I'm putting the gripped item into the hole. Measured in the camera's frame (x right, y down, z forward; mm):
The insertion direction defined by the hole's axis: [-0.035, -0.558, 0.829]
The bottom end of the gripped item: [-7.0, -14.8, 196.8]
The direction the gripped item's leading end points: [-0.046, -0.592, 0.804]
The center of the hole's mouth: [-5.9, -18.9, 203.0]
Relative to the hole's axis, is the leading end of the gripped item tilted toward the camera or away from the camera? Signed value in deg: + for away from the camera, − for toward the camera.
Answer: -2
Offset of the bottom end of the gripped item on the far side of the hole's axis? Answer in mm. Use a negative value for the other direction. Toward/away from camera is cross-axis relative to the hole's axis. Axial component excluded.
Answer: -0.1
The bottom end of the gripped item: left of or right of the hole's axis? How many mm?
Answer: Left, 1.3 mm
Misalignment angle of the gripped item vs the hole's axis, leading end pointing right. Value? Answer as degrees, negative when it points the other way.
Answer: -1
